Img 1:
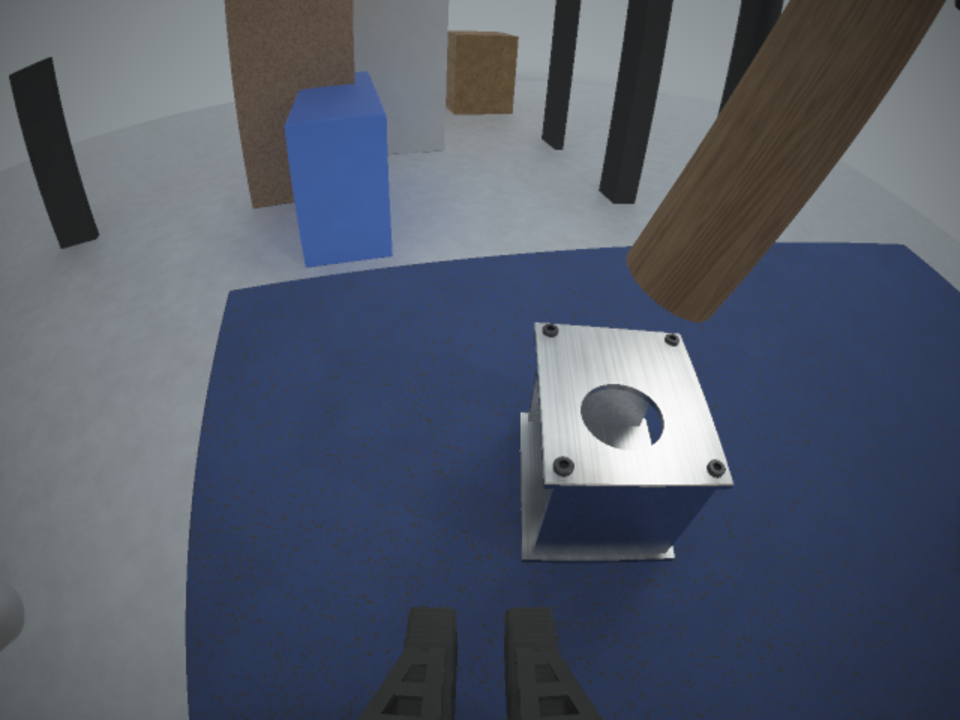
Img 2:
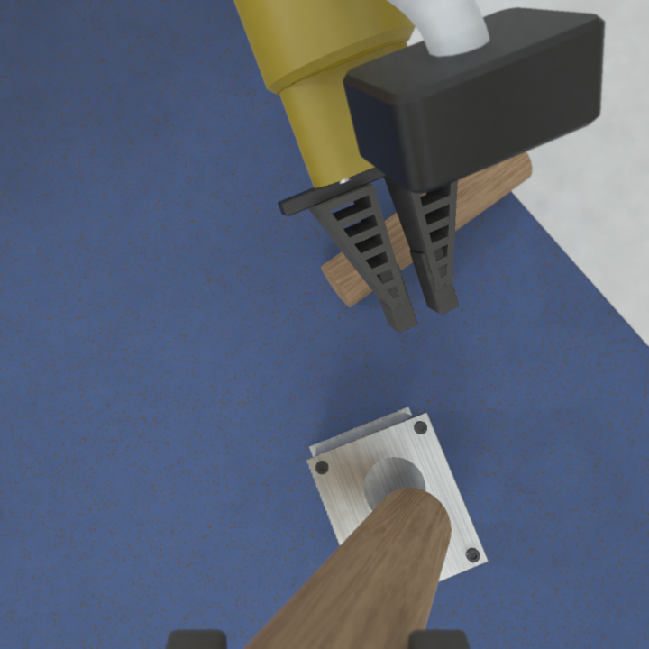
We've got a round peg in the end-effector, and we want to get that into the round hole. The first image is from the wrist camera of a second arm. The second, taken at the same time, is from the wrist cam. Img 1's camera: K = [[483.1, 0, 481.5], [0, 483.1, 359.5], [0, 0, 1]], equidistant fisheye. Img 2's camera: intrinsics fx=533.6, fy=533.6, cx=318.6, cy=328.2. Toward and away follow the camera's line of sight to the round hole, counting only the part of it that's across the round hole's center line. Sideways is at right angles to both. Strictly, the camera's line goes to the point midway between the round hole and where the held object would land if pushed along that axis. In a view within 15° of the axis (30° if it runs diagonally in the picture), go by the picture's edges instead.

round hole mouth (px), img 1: (623, 415)
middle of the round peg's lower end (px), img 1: (670, 282)
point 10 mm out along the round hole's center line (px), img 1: (631, 393)
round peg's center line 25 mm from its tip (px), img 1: (725, 210)
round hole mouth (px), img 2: (394, 488)
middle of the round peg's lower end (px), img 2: (412, 526)
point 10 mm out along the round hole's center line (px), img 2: (397, 493)
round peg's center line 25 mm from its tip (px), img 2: (400, 546)
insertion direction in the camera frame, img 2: [0.01, 0.10, 0.99]
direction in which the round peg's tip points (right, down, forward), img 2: [0.31, 0.09, 0.95]
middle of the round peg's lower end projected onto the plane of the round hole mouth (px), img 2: (394, 497)
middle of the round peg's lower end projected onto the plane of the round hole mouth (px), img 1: (626, 407)
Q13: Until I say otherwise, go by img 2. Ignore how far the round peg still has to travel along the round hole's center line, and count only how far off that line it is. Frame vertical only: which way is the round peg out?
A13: Toward the bottom
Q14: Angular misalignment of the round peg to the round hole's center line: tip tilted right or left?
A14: right
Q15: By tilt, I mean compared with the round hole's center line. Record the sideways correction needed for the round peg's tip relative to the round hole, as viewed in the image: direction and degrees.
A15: Left, 18°
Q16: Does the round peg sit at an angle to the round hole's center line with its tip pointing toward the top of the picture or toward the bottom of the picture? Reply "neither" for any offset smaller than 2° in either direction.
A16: neither
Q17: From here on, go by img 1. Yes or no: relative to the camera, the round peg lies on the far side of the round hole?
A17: Yes
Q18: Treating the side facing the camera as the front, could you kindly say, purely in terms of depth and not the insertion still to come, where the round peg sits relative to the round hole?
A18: Behind it
